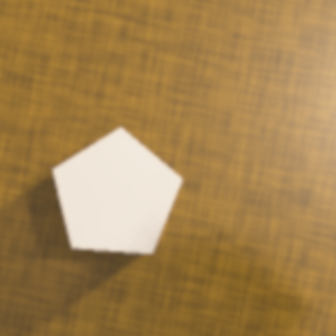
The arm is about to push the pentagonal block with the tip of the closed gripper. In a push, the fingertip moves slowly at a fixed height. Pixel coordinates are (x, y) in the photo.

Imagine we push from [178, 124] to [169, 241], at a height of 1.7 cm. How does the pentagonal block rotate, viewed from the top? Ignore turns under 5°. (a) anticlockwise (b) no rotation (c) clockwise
c
